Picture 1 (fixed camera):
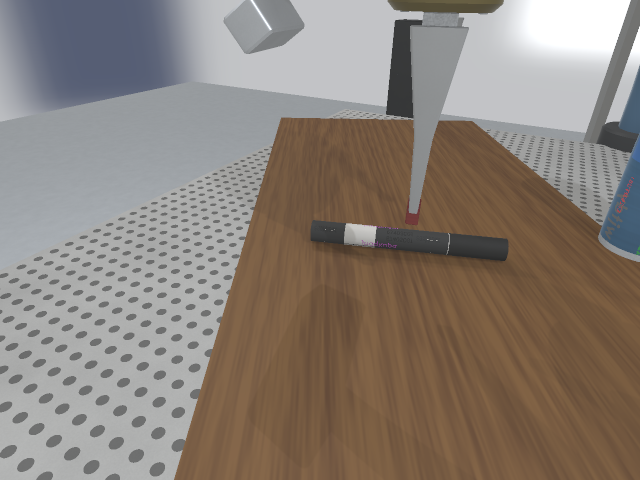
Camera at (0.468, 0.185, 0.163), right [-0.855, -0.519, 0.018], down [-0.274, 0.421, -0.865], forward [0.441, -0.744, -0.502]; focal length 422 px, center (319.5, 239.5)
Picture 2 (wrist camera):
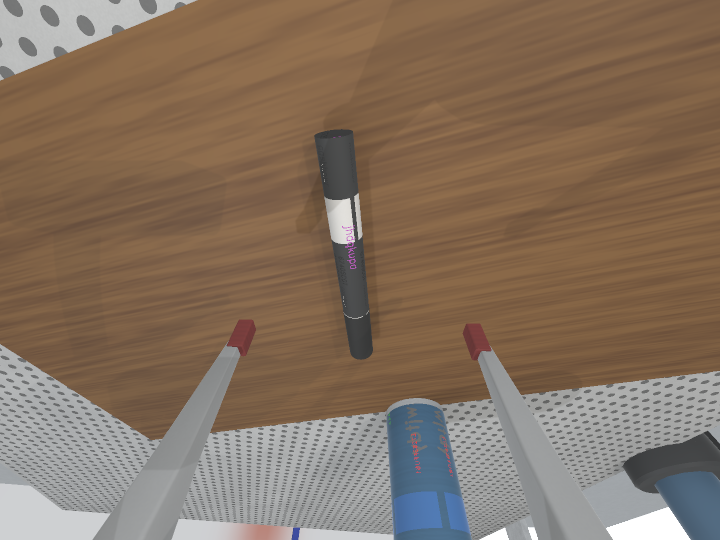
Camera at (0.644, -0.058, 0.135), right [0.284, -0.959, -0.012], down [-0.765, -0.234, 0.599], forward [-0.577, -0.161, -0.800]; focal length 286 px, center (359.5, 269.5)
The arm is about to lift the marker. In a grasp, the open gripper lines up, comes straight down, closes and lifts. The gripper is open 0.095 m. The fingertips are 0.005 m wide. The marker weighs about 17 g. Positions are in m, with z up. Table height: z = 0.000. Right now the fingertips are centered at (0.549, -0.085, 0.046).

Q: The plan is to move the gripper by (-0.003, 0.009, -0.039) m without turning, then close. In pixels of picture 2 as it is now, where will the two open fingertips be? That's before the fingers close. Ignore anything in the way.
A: (259, 273) and (426, 276)

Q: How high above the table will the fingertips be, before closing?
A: 0.007 m

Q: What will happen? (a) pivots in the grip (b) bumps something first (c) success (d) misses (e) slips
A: c
